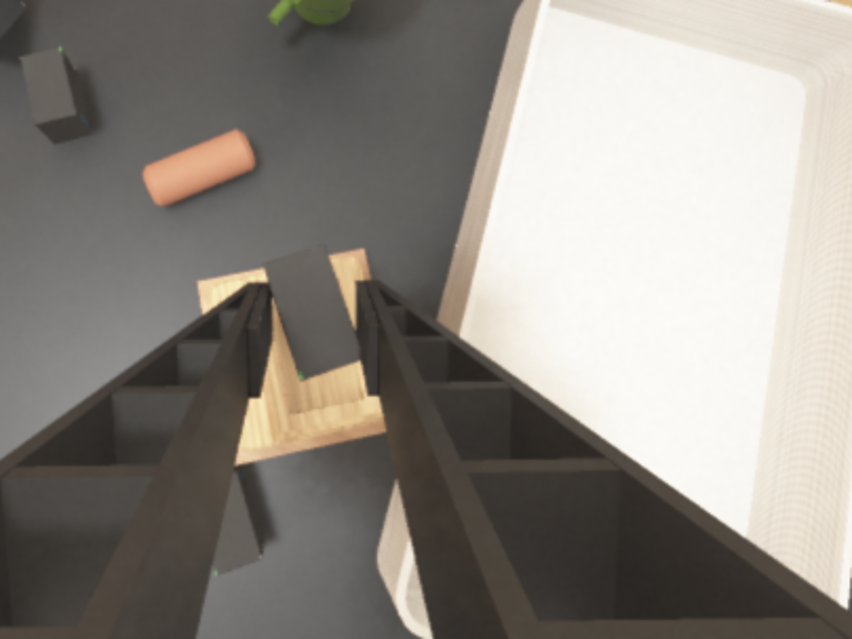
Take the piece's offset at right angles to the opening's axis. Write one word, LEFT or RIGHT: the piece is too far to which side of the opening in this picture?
LEFT
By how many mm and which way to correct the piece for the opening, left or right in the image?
1.4 mm right
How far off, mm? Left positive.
1.4 mm
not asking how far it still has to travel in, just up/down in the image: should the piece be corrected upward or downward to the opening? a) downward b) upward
a
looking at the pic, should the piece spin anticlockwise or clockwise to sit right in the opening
clockwise
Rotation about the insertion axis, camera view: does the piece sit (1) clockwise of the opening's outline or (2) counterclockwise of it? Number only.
2
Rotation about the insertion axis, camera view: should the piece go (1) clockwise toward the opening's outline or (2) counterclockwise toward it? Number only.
1
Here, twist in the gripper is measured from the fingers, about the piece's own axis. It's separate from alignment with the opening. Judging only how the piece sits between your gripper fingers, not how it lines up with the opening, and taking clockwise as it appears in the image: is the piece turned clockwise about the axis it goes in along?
No
